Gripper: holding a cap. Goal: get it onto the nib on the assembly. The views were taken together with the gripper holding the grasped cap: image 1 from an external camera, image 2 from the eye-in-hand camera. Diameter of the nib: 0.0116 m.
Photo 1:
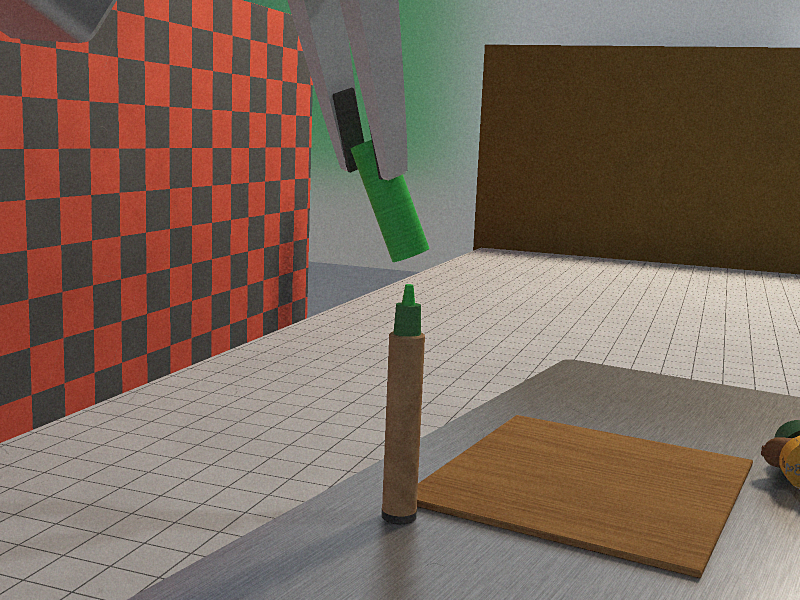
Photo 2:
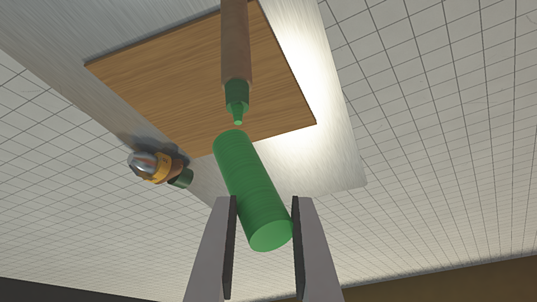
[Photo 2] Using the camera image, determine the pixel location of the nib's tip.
(238,122)

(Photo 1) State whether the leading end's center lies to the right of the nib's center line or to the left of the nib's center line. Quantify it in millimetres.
right, 0.2 mm

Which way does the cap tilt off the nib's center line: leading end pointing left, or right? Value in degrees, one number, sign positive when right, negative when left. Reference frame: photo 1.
+23

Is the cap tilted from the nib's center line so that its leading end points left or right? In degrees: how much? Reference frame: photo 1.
right, 23°

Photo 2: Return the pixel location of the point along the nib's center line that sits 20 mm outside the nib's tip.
(239,161)

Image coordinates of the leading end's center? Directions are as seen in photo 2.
(230,144)

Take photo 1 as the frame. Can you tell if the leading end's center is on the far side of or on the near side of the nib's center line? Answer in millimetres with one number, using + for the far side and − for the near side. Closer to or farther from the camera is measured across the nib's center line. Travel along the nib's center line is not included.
-4.1

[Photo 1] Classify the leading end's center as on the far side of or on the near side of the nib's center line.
near side

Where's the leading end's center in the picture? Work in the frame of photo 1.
(411,255)

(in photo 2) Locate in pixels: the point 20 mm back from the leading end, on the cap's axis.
(245,176)

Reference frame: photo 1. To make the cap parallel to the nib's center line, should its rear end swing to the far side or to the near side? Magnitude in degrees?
near side, 3°

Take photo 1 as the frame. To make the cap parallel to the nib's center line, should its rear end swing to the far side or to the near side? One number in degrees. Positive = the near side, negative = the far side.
+3

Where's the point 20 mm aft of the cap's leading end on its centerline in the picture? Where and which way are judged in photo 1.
(394,209)

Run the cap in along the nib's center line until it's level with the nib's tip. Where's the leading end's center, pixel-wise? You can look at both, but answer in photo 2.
(230,119)

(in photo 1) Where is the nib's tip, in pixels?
(409,284)

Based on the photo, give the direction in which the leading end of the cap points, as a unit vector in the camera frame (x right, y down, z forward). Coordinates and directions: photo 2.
[-0.35, -0.63, 0.69]

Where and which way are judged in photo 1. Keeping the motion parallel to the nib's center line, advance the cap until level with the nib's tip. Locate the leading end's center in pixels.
(409,286)

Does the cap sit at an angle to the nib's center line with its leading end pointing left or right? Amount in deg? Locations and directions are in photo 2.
left, 16°

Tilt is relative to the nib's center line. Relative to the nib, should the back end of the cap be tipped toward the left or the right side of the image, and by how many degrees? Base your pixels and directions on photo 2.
Toward the left side, 16 degrees
